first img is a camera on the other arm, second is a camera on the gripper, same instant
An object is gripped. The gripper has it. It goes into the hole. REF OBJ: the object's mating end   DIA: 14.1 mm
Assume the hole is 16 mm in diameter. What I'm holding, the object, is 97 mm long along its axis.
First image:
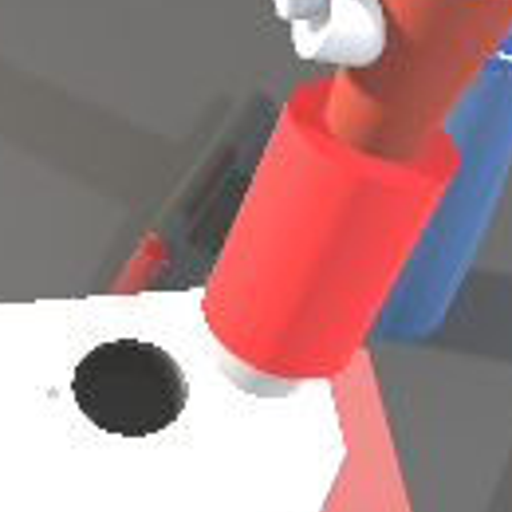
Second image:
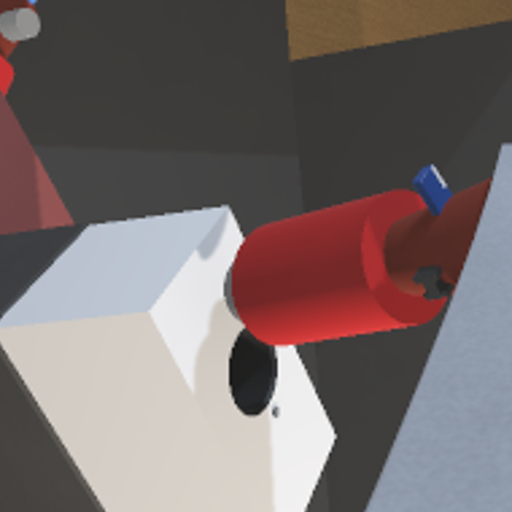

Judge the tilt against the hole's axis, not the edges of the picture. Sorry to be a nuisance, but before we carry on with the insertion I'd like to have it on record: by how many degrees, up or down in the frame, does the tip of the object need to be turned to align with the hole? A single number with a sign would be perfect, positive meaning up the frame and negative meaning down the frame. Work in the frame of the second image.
+3°

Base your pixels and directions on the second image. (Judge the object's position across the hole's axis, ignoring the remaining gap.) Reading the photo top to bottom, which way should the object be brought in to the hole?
Toward the bottom

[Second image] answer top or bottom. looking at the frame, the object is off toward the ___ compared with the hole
top

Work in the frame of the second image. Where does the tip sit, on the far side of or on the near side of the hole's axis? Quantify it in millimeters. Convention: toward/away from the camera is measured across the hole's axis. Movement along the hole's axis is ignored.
9 mm to the near side

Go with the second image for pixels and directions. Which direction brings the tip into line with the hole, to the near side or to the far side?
Far side

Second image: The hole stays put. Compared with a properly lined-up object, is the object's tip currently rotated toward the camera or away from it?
The tip is rotated 18° away from the camera.
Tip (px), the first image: (256, 367)
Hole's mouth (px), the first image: (130, 387)
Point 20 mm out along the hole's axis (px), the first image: (144, 306)
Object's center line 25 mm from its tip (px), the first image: (323, 230)
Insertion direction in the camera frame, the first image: [-0.03, 0.46, 0.89]
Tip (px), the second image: (252, 289)
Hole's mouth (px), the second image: (254, 369)
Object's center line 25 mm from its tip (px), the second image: (343, 269)
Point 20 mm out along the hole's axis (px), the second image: (343, 361)
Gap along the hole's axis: 6 mm
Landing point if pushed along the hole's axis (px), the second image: (225, 292)
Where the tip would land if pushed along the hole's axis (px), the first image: (249, 390)
